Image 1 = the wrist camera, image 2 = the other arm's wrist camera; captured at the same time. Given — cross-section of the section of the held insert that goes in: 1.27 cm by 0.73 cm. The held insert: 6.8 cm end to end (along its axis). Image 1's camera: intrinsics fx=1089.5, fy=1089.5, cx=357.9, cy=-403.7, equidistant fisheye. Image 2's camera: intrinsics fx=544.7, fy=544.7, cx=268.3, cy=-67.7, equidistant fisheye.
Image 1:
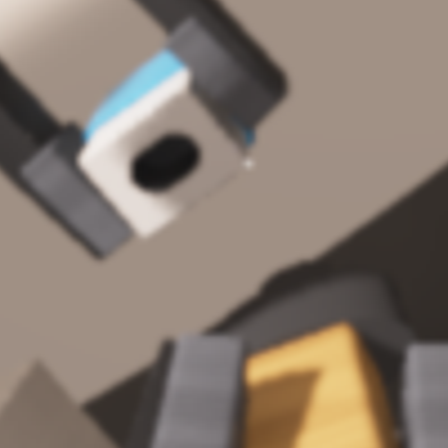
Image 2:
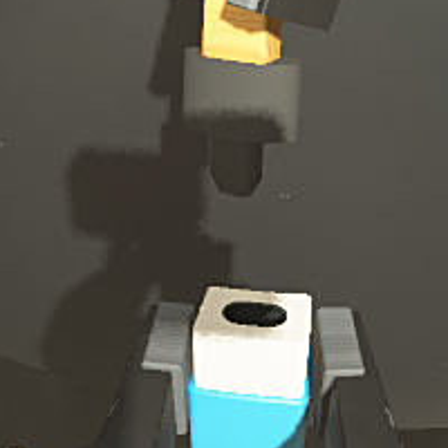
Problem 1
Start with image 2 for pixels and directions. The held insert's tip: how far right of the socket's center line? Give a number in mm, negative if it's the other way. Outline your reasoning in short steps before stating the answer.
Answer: Tip at [235, 191], socket at [255, 313]
Gap along the axis ≈ 18.6 mm
Pushed straight in, it lands at [234, 253]
Its miss has a component of 22.2 px left
Scale that way ≈ 4.31 px/mm
Offset = 22.2 / 4.31 = 5.2 mm
Answer: -5.2
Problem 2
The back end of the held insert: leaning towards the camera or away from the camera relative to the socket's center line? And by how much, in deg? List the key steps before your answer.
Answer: Tip at [235, 191]
30 mm back along its center line: [240, 74]
If it were straight, that would be at [238, 74]
The difference has a component of 0.4 px away from the camera
At about 1.04 px/mm, that's 0.4 / 1.04 = 0.4 mm
Its back end leans asin(0.4 / 30) = 1° that way, so its tip points towards the camera
Answer: away, 1 deg
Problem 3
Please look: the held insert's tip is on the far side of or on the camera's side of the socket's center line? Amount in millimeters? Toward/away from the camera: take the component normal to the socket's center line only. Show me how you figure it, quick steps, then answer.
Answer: Image 2: tip at [235, 191], socket at [255, 313]
Image 1: tip at [296, 277], socket at [164, 164]
Let g be the gap along the axis, d the offset away from image 2's camera, and s the offset to the right in image 2
s ≈ -5.2 mm
In image 2 it looks 30.2 mm out along the axis: 0.78 g + 0.63 d + 0.02 s = 30.2
In image 1 it looks 24.2 mm across the axis (right is positive): 0.86 d - 0.52 s = 24.2
Solving: g = 18.7 mm, d = 25.0 mm
Answer: far side, 25.0 mm
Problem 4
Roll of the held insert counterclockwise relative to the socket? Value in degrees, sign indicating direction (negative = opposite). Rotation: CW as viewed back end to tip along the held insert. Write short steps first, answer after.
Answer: Across its tip, its midline runs from [219, 187] to [251, 194]
Matched to the socket, that would run from [218, 189] to [252, 193]
So it's rolled about 15° clockwise
Answer: -15
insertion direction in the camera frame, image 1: [-0.11, 0.23, 0.97]
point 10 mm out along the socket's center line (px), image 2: [256, 278]
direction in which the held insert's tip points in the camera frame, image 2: [-0.05, 1.00, -0.03]
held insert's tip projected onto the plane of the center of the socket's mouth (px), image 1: [291, 238]
